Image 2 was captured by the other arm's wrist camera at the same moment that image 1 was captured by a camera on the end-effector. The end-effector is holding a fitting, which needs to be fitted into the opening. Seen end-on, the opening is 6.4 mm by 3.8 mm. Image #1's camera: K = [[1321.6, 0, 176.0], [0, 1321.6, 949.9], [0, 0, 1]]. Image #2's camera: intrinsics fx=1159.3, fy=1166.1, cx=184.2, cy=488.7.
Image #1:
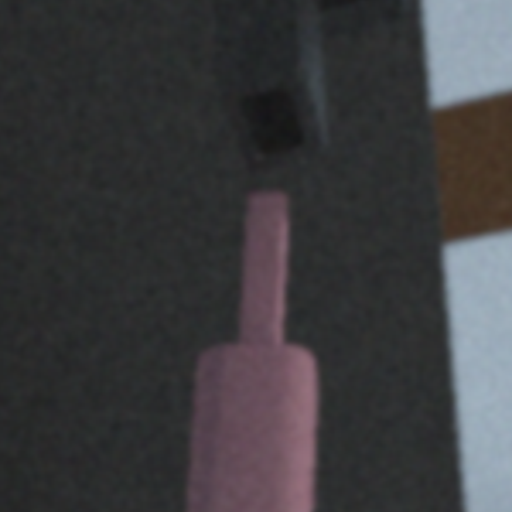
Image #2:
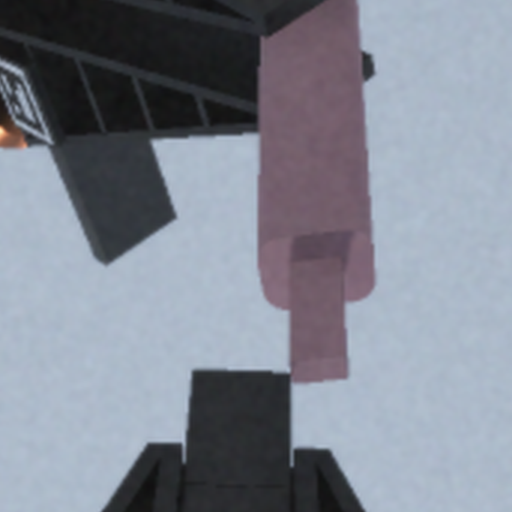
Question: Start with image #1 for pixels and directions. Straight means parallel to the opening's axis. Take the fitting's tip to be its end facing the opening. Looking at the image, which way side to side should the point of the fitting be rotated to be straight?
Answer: Left
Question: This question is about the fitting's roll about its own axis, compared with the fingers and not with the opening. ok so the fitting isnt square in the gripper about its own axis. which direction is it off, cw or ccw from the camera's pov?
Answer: ccw
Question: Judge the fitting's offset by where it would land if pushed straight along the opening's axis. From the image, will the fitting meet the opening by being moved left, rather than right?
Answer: No
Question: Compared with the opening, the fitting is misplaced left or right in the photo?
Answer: Left
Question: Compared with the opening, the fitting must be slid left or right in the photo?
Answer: Right
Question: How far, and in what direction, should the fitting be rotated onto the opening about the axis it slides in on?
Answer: 11 degrees counterclockwise
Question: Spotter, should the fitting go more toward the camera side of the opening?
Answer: Yes
